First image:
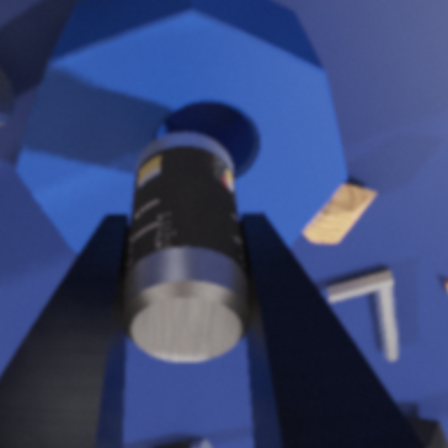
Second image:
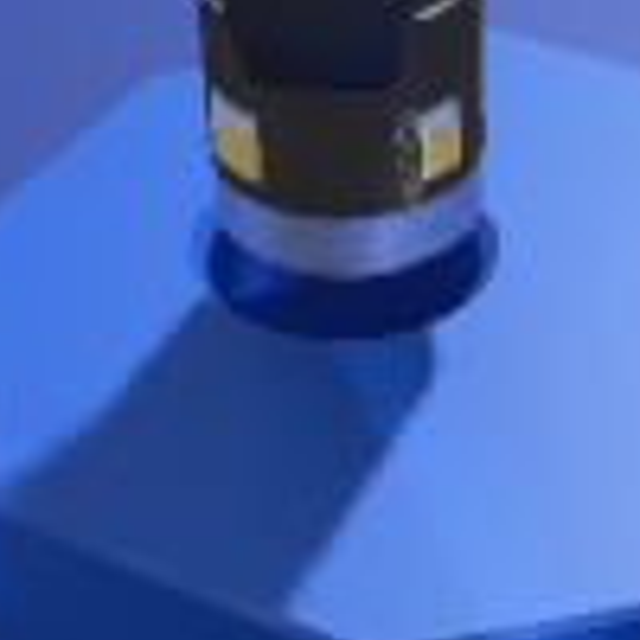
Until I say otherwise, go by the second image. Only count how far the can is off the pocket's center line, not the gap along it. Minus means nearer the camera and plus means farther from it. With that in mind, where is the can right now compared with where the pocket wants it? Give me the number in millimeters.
-6.0 mm

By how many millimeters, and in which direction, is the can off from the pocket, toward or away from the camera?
6.0 mm toward the camera

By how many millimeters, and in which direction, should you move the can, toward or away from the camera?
6.0 mm away from the camera
